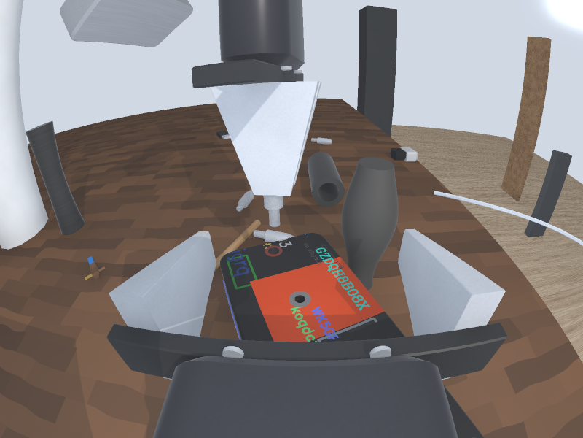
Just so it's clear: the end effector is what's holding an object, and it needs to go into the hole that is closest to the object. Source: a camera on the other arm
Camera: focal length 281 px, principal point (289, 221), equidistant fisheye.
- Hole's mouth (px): (273, 251)
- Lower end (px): (274, 225)
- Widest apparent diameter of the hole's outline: 11 px
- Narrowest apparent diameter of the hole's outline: 7 px
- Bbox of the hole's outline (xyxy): [267, 247, 279, 254]
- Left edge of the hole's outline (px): (267, 251)
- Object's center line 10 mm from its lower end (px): (273, 207)
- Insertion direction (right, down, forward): [0.03, 0.84, 0.54]
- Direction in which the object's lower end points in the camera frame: [0.02, 0.90, 0.44]
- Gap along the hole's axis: 13 mm
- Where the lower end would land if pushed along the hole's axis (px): (276, 245)
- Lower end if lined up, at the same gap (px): (272, 231)

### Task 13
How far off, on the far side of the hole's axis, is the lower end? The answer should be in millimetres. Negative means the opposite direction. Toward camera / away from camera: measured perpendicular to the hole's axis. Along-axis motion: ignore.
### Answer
5

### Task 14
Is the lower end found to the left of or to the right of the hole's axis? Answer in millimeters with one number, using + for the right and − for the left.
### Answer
2

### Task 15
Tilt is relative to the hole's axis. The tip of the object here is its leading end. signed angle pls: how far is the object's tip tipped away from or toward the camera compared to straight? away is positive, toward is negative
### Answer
-6°
